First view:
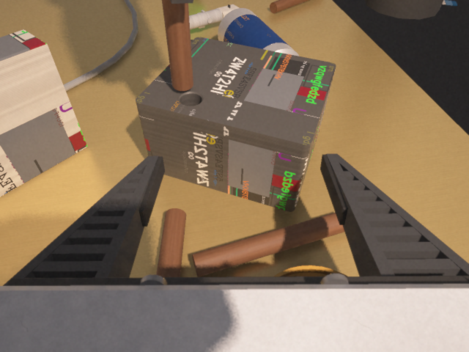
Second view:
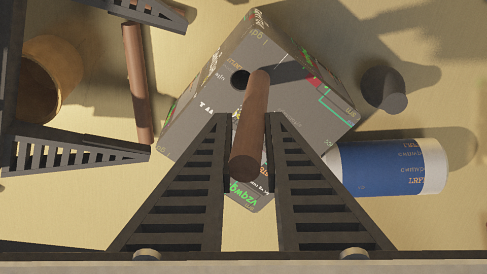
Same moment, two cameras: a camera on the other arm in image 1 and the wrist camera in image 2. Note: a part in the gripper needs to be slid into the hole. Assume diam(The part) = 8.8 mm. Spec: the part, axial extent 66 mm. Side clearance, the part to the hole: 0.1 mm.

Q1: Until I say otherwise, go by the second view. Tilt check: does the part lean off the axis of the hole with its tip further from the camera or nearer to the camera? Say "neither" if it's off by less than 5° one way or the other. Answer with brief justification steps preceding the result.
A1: Tip at (259, 79)
50 mm back along its center line: (248, 139)
If it were straight, that would be at (264, 141)
The difference has a component of 2.0 px nearer to the camera
At about 2.89 px/mm, that's 2.0 / 2.89 = 0.7 mm
Its rear end leans asin(0.7 / 50) = 1° that way, so its tip points further from the camera
Final answer: neither
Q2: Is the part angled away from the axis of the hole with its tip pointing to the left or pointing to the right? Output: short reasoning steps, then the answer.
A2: Tip at (259, 79)
50 mm back along its center line: (248, 139)
If it were straight, that would be at (264, 141)
The difference has a component of 15.6 px to the left
At about 3.35 px/mm, that's 15.6 / 3.35 = 4.7 mm
Its rear end leans asin(4.7 / 50) = 5° that way, so its tip points to the right
Final answer: Right
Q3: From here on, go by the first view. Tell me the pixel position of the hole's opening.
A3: (190, 98)
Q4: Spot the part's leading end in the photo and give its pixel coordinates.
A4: (182, 84)
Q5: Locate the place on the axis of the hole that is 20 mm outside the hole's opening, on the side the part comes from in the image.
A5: (186, 52)
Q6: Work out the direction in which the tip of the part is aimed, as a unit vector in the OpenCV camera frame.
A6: [-0.04, 0.61, 0.79]
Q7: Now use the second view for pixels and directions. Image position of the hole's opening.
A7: (242, 80)
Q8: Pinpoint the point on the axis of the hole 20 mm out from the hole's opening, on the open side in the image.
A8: (241, 100)
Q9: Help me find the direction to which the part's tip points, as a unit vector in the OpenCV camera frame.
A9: [0.11, -0.48, 0.87]
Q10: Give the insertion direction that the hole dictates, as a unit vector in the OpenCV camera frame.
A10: [0.01, -0.49, 0.87]
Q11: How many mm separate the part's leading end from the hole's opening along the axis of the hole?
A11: 2.7 mm
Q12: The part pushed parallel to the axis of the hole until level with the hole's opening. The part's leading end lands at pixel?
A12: (259, 77)
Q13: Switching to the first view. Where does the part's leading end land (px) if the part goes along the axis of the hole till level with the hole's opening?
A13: (183, 89)
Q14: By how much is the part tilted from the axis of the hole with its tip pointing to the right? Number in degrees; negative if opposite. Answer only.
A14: 0
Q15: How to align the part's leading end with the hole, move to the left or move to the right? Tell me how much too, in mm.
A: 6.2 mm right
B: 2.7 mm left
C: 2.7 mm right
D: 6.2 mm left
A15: C
